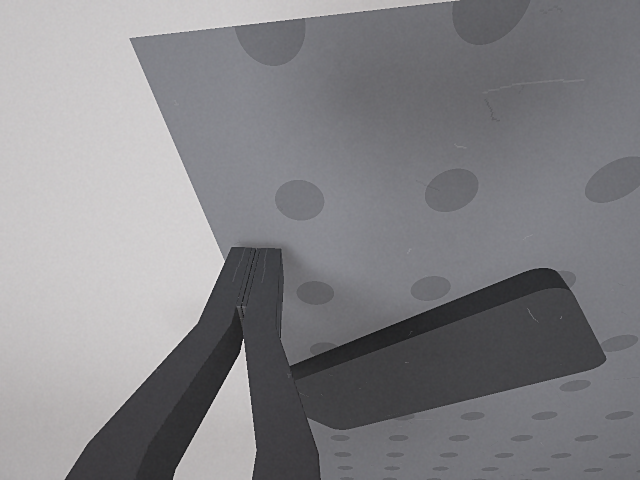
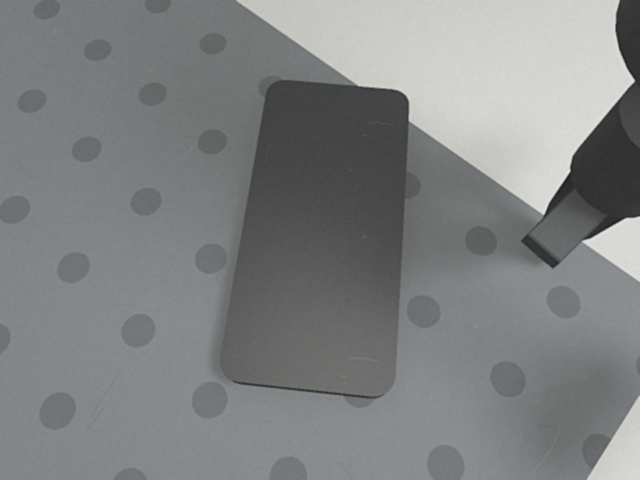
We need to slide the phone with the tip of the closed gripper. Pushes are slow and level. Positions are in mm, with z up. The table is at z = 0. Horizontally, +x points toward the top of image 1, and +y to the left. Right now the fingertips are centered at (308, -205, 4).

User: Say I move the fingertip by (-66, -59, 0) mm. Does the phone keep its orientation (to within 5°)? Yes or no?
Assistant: Yes
